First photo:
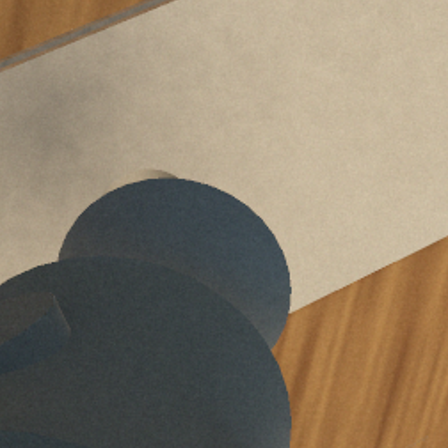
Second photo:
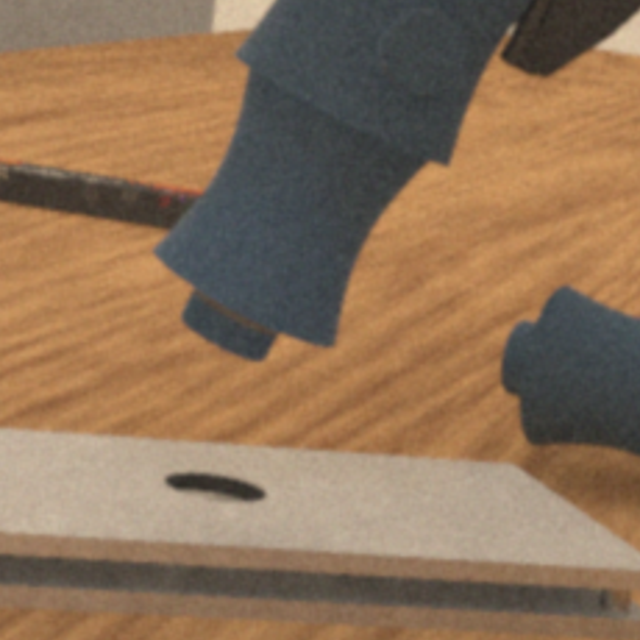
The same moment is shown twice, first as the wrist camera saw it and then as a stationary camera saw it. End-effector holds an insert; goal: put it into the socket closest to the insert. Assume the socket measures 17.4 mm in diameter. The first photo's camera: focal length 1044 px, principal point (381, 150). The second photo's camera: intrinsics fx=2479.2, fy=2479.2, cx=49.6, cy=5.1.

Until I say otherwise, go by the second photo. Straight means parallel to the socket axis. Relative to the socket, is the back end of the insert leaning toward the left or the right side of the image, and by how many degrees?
Toward the right side, 19 degrees
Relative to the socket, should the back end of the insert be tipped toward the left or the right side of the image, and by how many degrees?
Toward the left side, 19 degrees
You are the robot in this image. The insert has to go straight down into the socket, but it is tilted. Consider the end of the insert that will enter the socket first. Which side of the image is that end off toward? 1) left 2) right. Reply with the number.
1
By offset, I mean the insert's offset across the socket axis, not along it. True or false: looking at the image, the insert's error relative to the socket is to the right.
False
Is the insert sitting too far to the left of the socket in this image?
Yes
